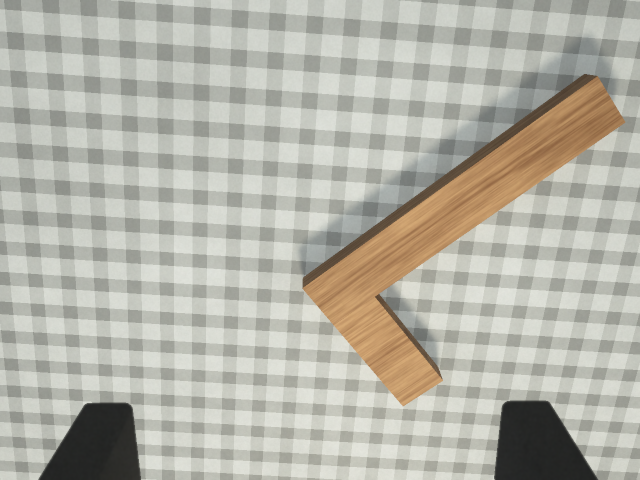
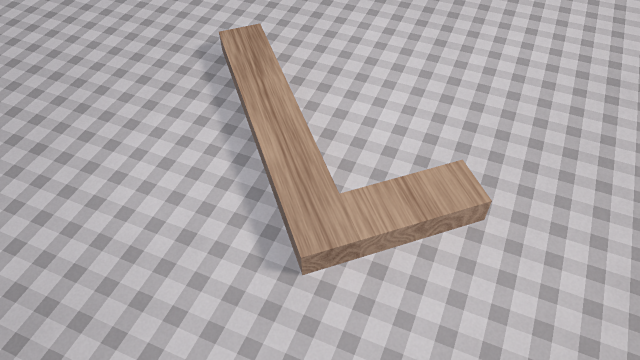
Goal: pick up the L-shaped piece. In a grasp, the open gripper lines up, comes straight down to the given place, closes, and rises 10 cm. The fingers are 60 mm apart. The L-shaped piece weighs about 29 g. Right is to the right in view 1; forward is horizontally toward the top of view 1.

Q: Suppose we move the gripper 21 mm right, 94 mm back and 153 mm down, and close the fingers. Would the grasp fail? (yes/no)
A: yes
